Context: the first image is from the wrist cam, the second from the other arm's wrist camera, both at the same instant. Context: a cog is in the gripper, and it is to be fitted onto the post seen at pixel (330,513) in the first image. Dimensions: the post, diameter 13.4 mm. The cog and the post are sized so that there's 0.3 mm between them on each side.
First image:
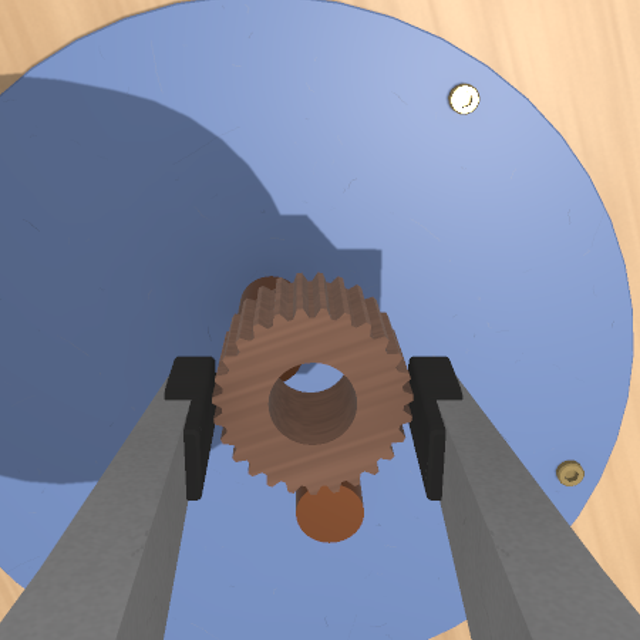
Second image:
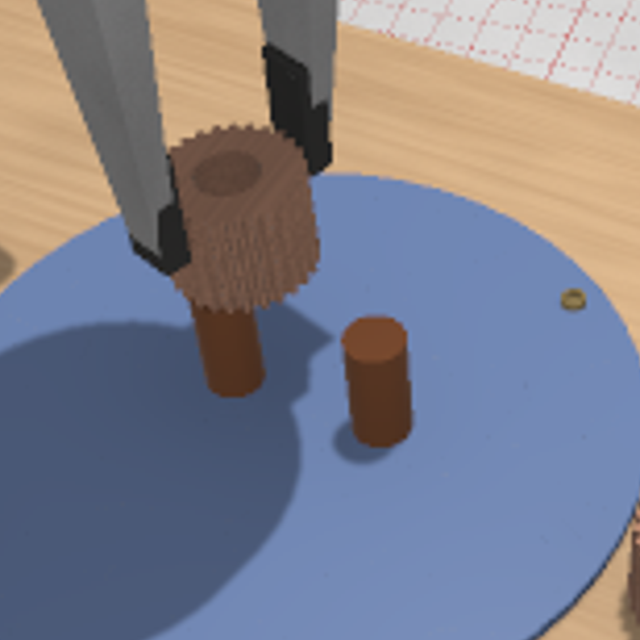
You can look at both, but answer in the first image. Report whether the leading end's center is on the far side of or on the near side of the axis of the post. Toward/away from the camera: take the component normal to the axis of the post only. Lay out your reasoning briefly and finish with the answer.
The first image: leading end at [310, 356], post at [330, 513]
The second image: leading end at [245, 261], post at [374, 338]
Let g be the gap along the axis, d the offset away from the first image's camera, and s the offset to the right in the first image
s ≈ -2.1 mm
In the first image it looks -27.4 mm out along the axis: 0.57 g + 0.82 d + 0.01 s = -27.4
In the second image it looks 17.6 mm out along the axis: 0.73 g - 0.49 d + 0.47 s = 17.6
Solving: g = 2.1 mm, d = -34.8 mm
Answer: near side
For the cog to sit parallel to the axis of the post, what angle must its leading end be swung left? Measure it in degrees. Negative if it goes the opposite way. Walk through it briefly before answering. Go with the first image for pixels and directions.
Leading end at [310, 356]
20 mm back along its center line: [312, 402]
If it were straight, that would be at [312, 408]
The difference has a component of 0.6 px right
At about 6.31 px/mm, that's 0.6 / 6.31 = 0.1 mm
Its tail end leans asin(0.1 / 20) = 0° that way
Answer: 0
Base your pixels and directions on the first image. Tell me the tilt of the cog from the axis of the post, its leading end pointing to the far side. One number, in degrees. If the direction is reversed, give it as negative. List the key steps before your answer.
If it were straight, the cog would be seen about 24° from end-on
It's seen about 21° from end-on
Its tail end leans 24 - 21 = 3° to the near side, so its leading end points to the far side
Answer: 3
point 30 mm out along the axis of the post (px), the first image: [336, 623]
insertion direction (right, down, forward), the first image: [0.00, -0.30, 0.96]
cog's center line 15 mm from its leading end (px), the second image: [232, 198]
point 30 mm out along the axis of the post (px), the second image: [362, 213]
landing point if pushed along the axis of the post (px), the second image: [246, 269]
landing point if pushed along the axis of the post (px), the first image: [310, 352]
